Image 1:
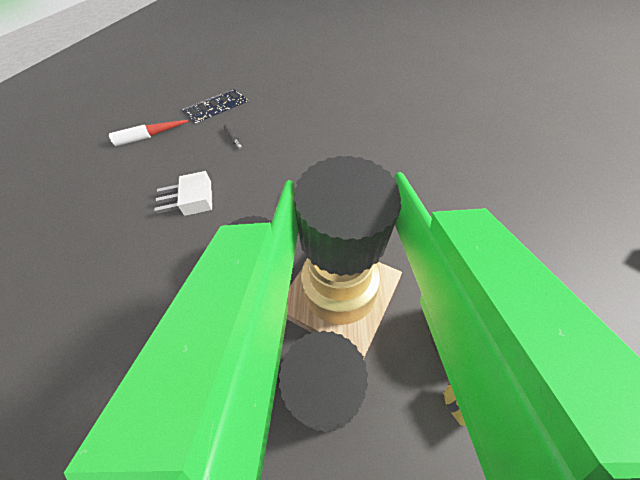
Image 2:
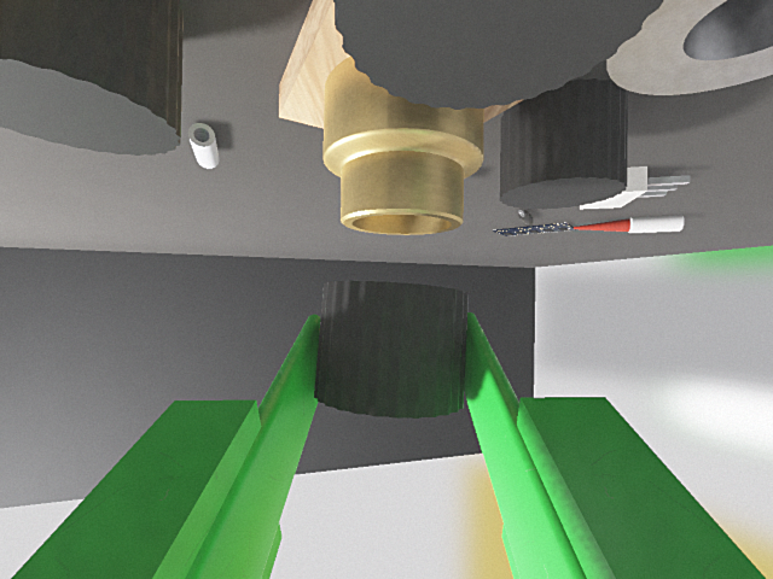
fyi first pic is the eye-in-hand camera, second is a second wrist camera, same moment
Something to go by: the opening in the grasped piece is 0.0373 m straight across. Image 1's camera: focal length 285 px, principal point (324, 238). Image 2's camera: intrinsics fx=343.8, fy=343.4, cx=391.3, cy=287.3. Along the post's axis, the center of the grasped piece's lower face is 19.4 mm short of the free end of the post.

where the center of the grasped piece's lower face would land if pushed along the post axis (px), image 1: (342, 257)
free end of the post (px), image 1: (340, 257)
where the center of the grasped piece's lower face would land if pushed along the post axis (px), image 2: (396, 225)
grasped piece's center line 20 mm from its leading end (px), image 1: (345, 210)
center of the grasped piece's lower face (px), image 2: (395, 290)
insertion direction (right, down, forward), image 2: [0.02, -1.00, 0.01]
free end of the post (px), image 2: (401, 225)
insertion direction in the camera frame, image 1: [0.05, 0.60, 0.80]
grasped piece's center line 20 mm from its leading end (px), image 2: (391, 358)
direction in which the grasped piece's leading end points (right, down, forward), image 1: [0.00, 0.52, 0.85]
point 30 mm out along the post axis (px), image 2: (399, 325)
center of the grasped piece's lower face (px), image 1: (343, 235)

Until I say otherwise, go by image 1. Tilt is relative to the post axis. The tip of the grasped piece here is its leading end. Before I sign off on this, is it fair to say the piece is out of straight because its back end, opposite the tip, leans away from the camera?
No

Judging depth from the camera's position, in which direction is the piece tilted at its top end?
Toward the camera's position

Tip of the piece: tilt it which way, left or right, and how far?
3.0° to the right

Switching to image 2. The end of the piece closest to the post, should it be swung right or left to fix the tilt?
It should be swung left.

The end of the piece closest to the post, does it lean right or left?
It leans right.
